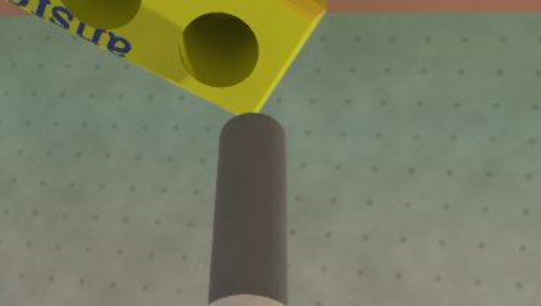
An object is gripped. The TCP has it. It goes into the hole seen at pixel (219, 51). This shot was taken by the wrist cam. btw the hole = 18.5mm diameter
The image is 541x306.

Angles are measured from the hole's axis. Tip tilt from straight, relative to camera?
3° toward the camera.
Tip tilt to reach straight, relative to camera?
3° away from the camera.
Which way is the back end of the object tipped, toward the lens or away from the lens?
Away from the lens
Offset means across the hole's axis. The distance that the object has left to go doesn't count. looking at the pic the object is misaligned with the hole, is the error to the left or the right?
to the right
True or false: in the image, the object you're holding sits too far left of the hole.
False
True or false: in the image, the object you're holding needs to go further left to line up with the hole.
True
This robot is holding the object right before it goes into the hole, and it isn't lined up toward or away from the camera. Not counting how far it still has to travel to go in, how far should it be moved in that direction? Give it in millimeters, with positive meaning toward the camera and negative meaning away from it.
+12.7 mm
